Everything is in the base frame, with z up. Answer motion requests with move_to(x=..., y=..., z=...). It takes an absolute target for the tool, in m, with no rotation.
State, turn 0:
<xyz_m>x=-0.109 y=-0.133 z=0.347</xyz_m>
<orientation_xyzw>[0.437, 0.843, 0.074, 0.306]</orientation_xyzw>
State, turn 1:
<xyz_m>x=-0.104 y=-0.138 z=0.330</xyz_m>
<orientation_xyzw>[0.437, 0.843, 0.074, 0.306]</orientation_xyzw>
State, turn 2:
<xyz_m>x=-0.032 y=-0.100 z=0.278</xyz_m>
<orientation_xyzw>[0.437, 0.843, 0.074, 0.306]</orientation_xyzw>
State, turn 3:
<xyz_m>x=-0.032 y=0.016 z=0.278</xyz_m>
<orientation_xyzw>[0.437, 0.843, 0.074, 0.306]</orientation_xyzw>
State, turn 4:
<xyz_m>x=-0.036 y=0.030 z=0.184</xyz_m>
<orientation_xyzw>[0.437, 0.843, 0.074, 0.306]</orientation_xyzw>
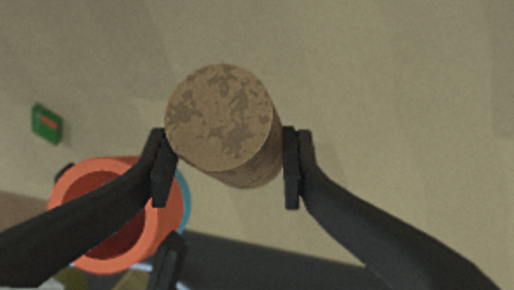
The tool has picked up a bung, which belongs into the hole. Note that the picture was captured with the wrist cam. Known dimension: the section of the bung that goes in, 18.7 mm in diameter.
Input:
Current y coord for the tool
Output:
0.030 m
